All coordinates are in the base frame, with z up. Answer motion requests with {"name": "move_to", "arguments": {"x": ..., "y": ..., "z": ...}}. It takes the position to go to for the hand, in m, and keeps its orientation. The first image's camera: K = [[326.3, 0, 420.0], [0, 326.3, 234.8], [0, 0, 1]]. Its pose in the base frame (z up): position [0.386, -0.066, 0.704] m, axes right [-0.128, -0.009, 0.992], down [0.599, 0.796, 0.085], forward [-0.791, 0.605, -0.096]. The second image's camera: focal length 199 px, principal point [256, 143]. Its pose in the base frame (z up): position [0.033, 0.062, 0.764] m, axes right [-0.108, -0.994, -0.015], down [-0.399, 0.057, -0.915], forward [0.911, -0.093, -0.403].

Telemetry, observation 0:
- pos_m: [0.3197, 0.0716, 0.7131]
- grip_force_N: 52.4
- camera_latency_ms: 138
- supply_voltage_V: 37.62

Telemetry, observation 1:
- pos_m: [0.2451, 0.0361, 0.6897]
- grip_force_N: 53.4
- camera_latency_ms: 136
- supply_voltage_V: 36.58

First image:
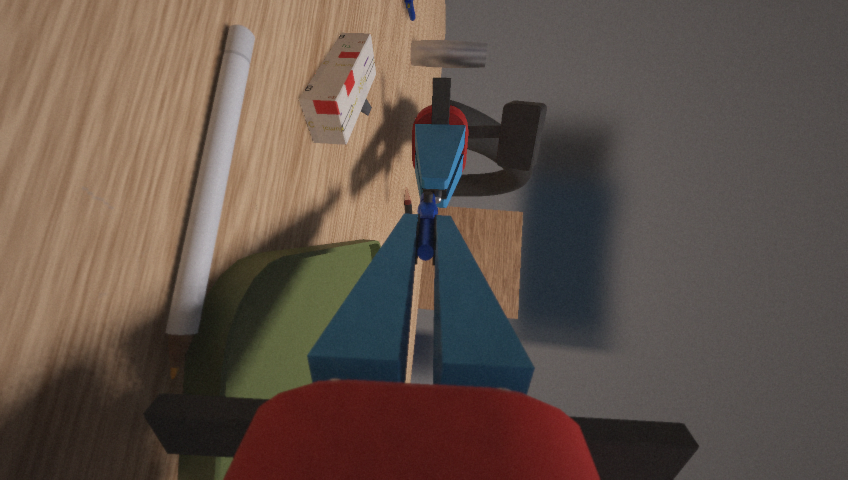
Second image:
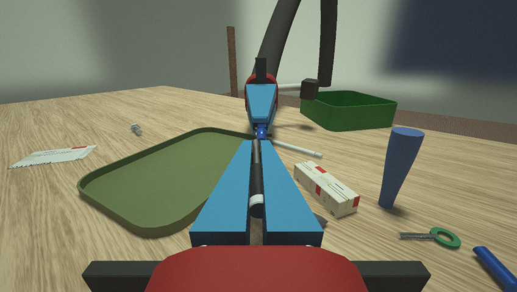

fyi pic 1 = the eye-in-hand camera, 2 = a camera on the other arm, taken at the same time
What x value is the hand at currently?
0.2451
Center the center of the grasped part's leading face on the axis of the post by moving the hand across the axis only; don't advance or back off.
{"name": "move_to", "arguments": {"x": 0.2453, "y": 0.0418, "z": 0.6953}}
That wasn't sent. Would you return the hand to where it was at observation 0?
{"name": "move_to", "arguments": {"x": 0.3197, "y": 0.0716, "z": 0.7131}}
